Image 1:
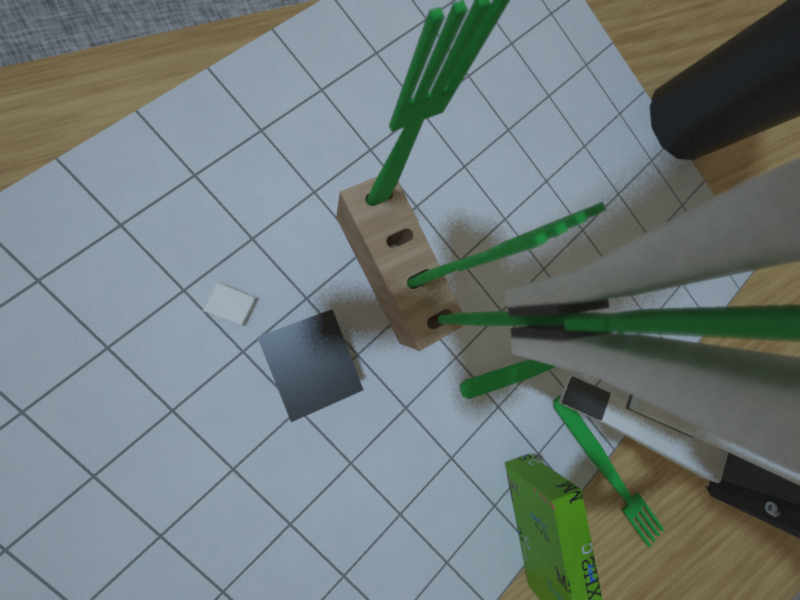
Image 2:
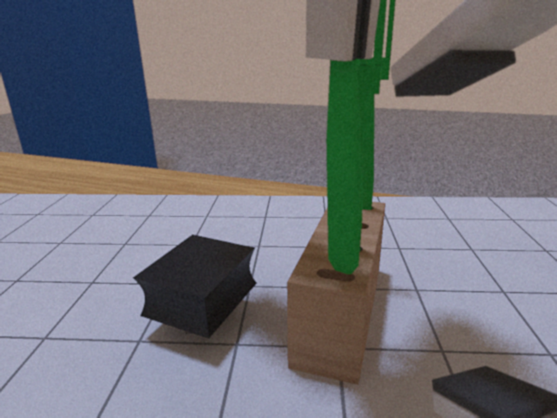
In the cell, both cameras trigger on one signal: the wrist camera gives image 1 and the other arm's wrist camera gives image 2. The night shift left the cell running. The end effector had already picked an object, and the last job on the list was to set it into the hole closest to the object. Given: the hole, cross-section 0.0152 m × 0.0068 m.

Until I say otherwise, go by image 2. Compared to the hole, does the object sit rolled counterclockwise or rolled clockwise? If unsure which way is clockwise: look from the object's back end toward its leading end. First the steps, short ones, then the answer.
Across its leading end, its midline runs from (334,268) to (352,273)
Matched to the hole, that would run from (333,269) to (353,271)
So it's rolled about 21° clockwise
So: clockwise

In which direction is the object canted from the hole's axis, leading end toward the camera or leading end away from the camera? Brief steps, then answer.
If it were straight, the object would be seen about 58° from end-on
It's seen about 60° from end-on
Its back end leans 60 - 58 = 2° away from the camera, so its leading end points toward the camera
So: toward

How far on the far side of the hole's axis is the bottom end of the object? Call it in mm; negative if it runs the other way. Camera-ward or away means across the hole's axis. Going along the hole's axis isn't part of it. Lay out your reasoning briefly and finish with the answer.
Image 2: leading end at (343,270), hole at (335,275)
Image 1: leading end at (448,318), hole at (439,319)
Let g be the gap along the axis, d the offset away from image 2's camera, and s the offset to the right in image 2
s ≈ 2.8 mm
In image 2 it looks 1.8 mm out along the axis: 0.84 g + 0.55 d - 0.01 s = 1.8
In image 1 it looks 4.1 mm out along the axis: 0.35 g - 0.58 d + 0.74 s = 4.1
Solving: g = 3.2 mm, d = -1.6 mm
So: -1.6

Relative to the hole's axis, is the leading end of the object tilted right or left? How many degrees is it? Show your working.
Leading end at (343,270)
50 mm back along its center line: (343,141)
If it were straight, that would be at (350,143)
The difference has a component of 7.1 px left
At about 3.01 px/mm, that's 7.1 / 3.01 = 2.4 mm
Its back end leans asin(2.4 / 50) = 3° that way, so its leading end points right
So: 3° right
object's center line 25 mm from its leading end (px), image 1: (466,318)
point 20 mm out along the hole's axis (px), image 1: (455,319)
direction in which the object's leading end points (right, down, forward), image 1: [-0.17, 0.05, 0.98]
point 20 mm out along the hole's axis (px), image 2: (337,229)
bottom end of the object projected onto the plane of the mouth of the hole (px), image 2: (342,277)
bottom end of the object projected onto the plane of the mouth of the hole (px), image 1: (445,318)

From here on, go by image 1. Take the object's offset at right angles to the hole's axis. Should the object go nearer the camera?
Yes
